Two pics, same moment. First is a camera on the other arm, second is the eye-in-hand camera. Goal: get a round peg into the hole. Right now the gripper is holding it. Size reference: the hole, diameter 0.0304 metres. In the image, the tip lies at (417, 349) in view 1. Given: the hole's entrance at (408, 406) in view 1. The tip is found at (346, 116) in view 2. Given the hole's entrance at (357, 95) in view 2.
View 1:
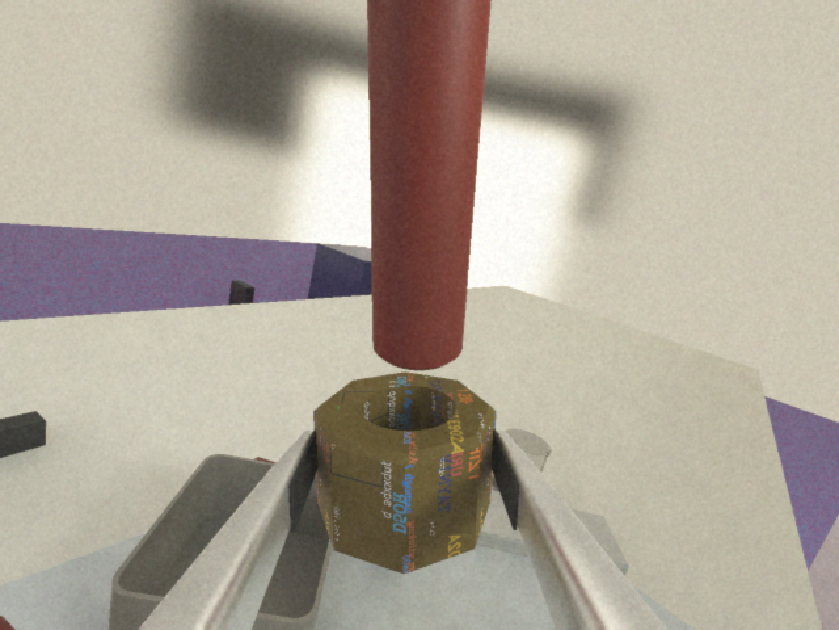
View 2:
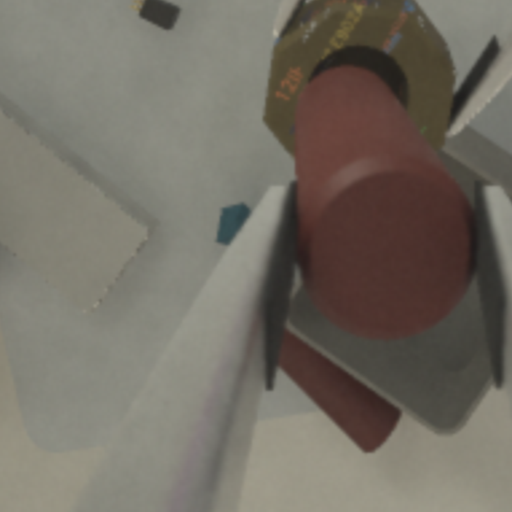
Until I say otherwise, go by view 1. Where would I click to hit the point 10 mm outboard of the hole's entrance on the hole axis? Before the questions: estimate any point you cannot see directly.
(409, 376)
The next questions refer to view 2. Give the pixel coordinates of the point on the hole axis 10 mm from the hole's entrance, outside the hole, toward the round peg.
(357, 106)
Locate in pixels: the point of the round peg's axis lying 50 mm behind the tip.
(359, 157)
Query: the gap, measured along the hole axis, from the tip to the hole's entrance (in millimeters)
18.7 mm
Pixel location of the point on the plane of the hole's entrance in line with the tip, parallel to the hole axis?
(348, 94)
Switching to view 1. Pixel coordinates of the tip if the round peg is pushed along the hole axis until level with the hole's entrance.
(416, 404)
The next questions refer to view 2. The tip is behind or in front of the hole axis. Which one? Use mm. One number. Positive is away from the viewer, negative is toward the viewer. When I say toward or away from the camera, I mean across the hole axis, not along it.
-0.1
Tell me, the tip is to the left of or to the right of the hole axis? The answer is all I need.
left
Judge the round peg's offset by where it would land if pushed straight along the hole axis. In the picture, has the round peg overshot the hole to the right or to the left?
It has overshot to the left.
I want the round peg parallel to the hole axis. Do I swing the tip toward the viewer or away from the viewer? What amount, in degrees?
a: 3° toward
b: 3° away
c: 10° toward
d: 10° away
c
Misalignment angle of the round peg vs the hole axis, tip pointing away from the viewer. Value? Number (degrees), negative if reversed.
10
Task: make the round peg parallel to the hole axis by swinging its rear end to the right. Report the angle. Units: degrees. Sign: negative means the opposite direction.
-4
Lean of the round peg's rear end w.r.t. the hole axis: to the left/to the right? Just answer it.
right
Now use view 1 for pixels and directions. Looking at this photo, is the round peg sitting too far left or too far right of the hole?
It's sitting too far right.
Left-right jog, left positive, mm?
2.5 mm
